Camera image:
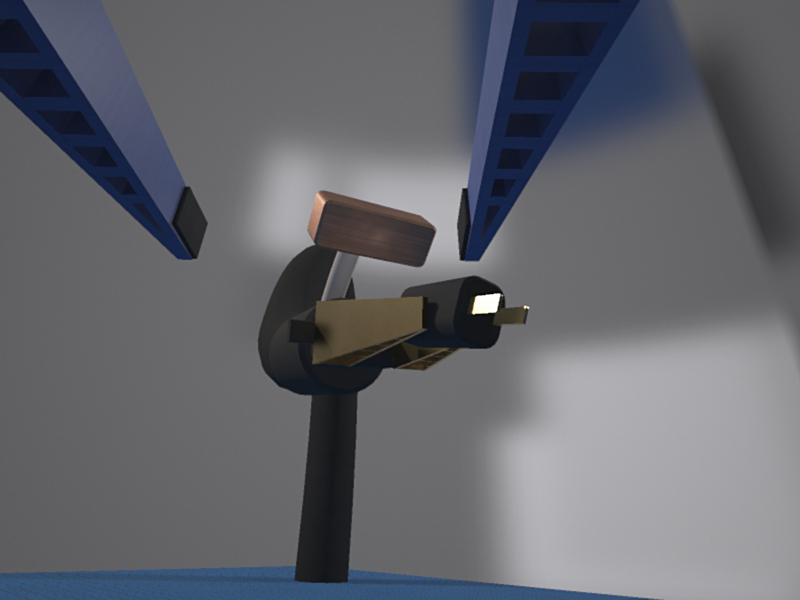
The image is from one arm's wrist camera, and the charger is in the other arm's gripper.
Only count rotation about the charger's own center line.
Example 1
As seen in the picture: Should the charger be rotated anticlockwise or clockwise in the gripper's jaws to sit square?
Anticlockwise

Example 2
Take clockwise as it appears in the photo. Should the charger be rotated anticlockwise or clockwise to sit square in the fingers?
Anticlockwise
